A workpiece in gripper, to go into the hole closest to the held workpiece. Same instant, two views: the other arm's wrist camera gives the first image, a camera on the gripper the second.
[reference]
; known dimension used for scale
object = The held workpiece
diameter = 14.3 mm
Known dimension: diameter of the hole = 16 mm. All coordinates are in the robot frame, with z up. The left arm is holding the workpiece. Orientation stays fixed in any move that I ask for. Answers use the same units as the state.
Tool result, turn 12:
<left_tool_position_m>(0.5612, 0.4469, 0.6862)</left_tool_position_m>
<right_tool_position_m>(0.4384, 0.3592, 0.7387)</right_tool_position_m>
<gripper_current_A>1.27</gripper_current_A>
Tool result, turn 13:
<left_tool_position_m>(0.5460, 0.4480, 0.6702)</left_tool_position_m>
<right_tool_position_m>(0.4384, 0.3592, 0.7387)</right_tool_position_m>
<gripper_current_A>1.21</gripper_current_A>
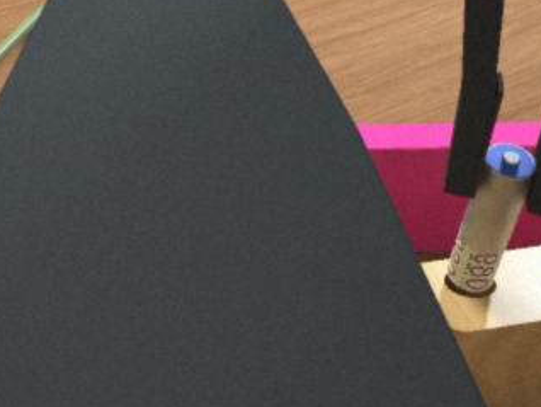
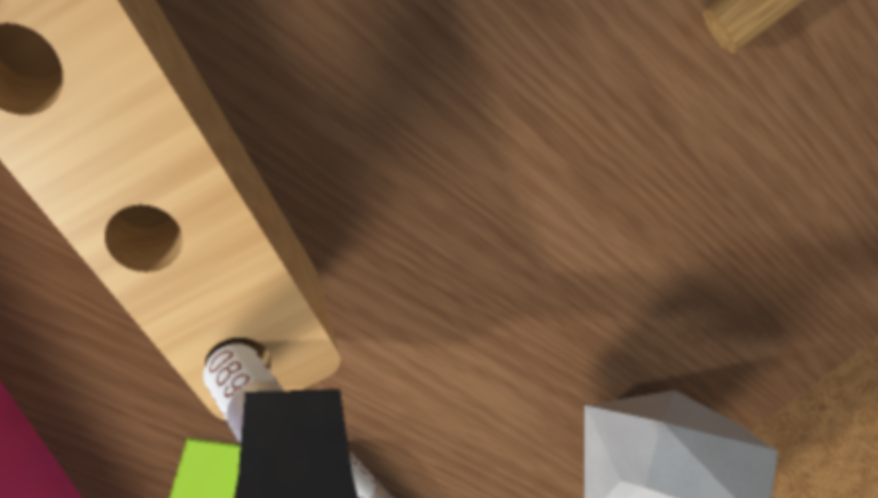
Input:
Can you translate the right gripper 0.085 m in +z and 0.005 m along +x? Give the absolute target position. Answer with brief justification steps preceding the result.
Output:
Now at (0.4384, 0.3592, 0.7387)
Move by (0.0050, 0.0000, 0.0850)
x: 0.4384 + 0.0050 = 0.4434
y: 0.3592 + 0.0000 = 0.3592
z: 0.7387 + 0.0850 = 0.8237
=> (0.4434, 0.3592, 0.8237)

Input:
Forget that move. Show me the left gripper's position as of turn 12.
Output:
(0.5612, 0.4469, 0.6862)
